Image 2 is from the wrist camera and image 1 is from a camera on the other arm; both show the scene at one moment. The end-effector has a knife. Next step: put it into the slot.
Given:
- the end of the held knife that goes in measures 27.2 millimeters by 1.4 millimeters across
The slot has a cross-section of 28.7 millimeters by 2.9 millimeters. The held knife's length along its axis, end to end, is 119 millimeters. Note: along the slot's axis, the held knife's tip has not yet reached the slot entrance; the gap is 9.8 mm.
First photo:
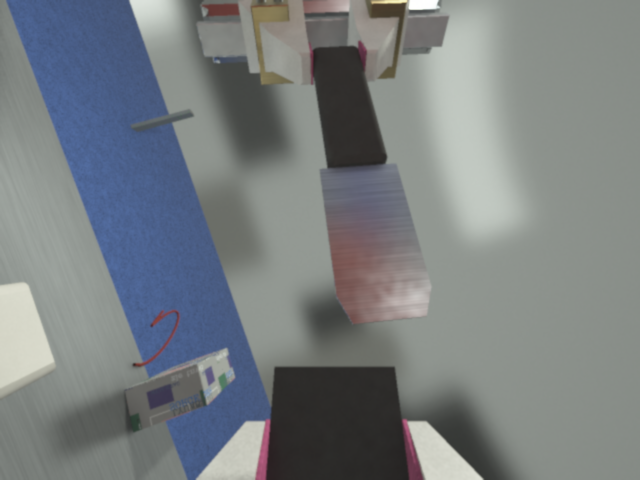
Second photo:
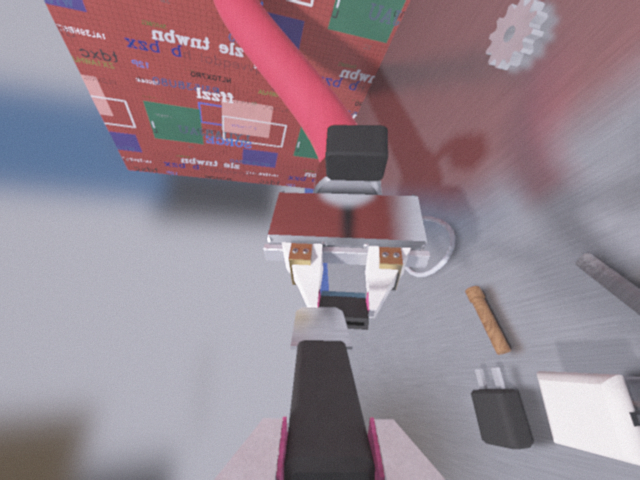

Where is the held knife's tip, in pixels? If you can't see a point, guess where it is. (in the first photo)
(389, 320)

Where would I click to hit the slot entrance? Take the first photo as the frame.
(334, 369)

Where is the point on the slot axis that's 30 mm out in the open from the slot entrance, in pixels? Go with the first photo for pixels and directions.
(331, 277)

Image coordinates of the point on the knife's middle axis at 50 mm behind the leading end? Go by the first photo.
(359, 174)

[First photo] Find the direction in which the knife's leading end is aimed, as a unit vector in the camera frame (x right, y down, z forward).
[0.11, 0.88, -0.45]

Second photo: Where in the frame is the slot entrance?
(342, 322)

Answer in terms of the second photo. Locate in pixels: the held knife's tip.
(318, 307)

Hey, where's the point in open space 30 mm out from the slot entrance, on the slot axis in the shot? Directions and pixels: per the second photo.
(341, 349)

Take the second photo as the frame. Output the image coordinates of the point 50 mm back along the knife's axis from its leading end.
(321, 344)

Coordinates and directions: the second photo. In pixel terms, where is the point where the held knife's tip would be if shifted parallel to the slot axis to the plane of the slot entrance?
(320, 301)

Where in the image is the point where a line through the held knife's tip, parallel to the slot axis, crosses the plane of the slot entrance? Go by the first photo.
(394, 357)

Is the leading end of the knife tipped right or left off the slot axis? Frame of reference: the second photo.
Left

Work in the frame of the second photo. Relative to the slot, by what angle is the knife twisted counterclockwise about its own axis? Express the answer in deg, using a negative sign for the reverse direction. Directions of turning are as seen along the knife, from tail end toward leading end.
+0.5

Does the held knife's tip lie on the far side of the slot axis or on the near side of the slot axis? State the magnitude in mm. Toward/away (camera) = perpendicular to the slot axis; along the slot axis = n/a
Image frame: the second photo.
Near side, 13.2 mm

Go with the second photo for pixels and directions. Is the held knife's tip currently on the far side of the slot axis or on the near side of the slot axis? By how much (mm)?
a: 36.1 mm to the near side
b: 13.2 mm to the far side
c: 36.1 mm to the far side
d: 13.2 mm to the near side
d

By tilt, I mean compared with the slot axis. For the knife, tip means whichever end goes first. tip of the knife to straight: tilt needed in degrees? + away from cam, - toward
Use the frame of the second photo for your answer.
-7.3°

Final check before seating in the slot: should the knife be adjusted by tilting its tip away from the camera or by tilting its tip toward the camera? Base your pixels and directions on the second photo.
It should be adjusted by tilting its tip 7.3° toward the camera.
